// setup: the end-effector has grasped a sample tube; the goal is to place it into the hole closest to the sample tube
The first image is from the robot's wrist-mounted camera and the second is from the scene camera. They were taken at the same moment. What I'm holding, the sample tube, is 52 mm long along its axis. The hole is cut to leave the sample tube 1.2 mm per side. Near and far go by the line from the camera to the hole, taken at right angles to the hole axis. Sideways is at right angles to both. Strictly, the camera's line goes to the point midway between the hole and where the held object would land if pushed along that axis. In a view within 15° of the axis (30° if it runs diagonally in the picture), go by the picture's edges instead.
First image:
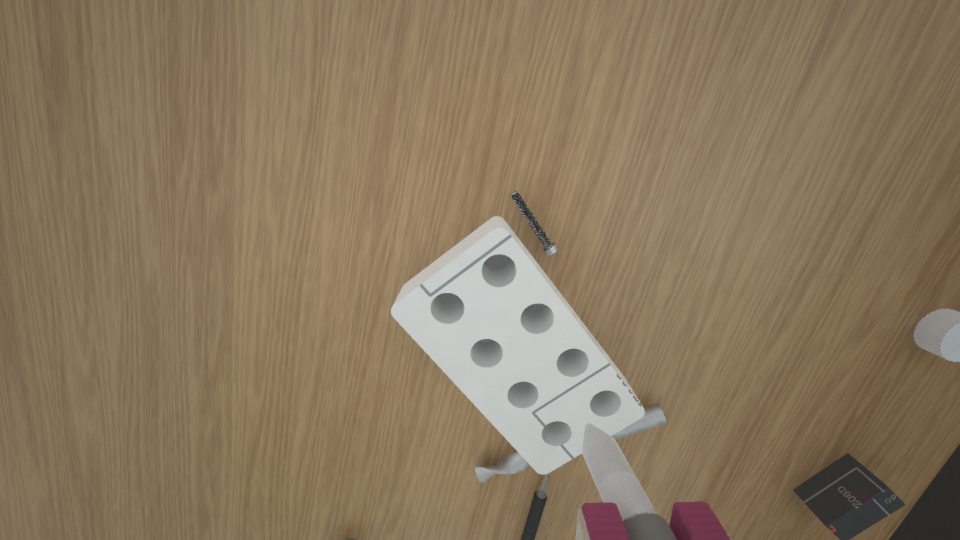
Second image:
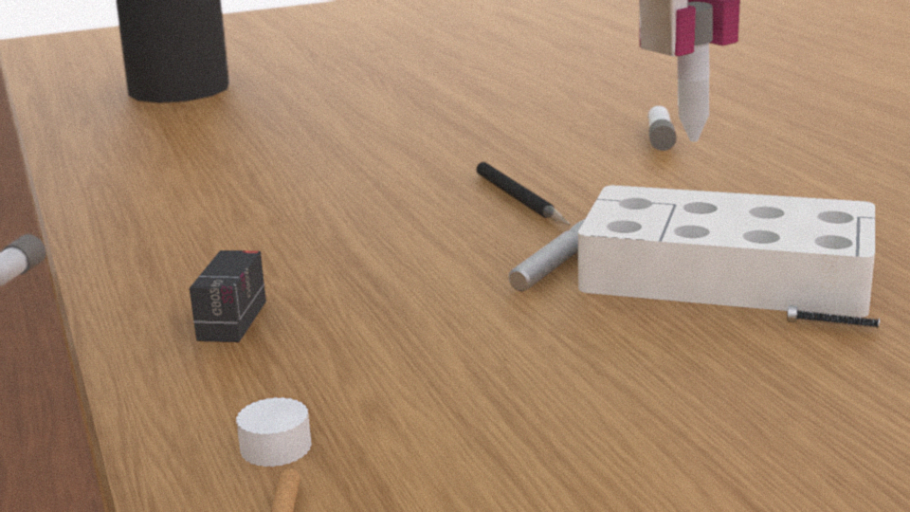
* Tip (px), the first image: [588, 426]
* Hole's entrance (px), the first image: [572, 362]
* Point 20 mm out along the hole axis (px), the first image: [584, 391]
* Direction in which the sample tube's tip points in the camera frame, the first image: [-0.07, -0.29, 0.95]
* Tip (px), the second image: [693, 140]
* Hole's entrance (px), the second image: [691, 231]
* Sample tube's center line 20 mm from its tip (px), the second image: [693, 90]
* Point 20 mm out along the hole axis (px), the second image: [693, 183]
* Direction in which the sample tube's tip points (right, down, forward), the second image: [0.09, 0.90, 0.43]
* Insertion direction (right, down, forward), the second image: [0.04, 0.92, 0.39]
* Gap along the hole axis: 35.7 mm
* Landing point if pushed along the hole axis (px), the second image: [690, 227]
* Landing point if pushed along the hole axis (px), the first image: [566, 369]
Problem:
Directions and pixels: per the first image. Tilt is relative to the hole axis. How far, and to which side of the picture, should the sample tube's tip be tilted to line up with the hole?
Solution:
4° to the right
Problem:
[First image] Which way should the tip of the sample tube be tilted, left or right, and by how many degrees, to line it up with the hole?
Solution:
Right, 4 degrees
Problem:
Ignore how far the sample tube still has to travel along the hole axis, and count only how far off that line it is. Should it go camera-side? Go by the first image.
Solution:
Yes.
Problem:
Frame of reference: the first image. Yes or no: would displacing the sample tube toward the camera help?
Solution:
Yes
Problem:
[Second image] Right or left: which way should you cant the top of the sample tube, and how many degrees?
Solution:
Right, 2 degrees
